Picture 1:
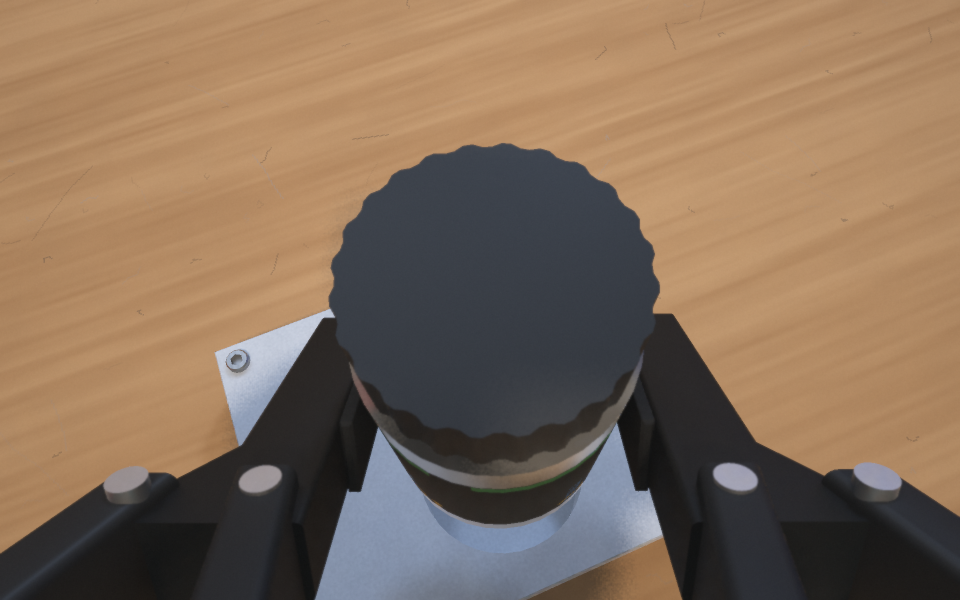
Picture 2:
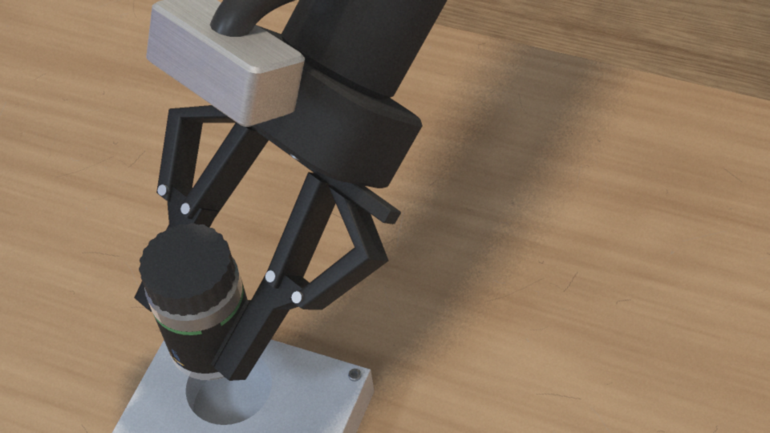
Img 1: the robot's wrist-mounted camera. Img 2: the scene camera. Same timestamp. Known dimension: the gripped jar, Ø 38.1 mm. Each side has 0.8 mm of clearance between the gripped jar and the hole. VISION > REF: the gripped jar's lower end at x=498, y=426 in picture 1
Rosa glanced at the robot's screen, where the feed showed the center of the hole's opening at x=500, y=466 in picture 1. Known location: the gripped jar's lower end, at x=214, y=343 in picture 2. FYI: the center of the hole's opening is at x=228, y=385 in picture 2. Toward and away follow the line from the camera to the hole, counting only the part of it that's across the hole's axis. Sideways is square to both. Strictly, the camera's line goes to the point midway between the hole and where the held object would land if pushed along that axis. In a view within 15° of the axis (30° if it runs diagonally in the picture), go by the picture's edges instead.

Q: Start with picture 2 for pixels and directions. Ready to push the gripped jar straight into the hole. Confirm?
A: Yes. It's lined up and straight, so slide it straight in.
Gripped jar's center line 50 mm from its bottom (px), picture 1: x=494, y=323
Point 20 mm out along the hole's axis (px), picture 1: x=500, y=447
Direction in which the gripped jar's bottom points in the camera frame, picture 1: [0.03, 0.43, 0.90]
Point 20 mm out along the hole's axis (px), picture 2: x=220, y=363
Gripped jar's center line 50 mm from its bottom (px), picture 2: x=191, y=279
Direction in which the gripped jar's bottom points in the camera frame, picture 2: [0.07, 0.60, 0.80]
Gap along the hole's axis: 37.1 mm
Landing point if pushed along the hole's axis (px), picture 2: x=229, y=385
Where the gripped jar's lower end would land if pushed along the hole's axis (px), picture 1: x=500, y=467
